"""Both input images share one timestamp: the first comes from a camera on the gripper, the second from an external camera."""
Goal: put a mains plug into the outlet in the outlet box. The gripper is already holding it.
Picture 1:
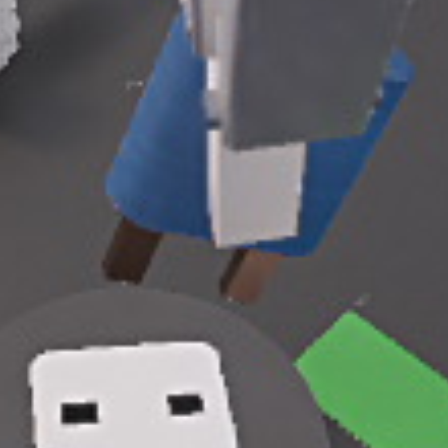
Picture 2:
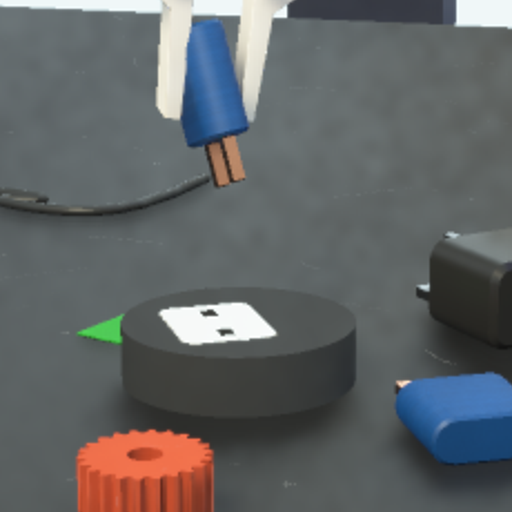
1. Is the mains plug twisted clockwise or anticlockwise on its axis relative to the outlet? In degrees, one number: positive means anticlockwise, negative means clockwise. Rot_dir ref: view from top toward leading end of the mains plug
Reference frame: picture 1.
0
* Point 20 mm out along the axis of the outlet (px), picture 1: (141, 350)
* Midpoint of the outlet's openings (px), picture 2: (217, 322)
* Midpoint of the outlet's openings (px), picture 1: (133, 408)
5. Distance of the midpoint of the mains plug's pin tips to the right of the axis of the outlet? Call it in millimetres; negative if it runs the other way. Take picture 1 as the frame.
4.9
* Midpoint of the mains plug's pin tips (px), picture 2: (230, 184)
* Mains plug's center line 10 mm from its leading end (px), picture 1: (200, 242)
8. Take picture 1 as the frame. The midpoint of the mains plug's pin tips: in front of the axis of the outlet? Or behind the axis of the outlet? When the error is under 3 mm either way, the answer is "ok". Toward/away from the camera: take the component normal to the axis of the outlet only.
In front
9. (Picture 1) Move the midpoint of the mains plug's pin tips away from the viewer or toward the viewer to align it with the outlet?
Away
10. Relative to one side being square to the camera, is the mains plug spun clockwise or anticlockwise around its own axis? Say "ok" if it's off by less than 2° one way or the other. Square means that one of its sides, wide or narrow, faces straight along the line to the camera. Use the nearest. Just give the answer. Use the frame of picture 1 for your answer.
Anticlockwise
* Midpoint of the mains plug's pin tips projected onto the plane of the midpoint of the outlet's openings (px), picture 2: (231, 317)
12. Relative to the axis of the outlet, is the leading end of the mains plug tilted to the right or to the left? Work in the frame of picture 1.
Left
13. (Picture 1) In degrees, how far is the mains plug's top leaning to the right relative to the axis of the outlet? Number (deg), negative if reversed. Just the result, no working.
14
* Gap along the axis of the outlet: 46.5 mm
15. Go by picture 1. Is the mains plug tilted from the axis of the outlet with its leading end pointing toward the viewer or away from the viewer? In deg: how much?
Toward, 14°
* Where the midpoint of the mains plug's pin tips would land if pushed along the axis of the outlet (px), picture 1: (154, 432)
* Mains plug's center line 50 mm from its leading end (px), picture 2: (192, 36)
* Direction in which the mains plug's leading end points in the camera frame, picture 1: [-0.40, 0.80, 0.45]
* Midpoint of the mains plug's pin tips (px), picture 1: (178, 286)
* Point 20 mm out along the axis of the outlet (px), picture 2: (216, 265)
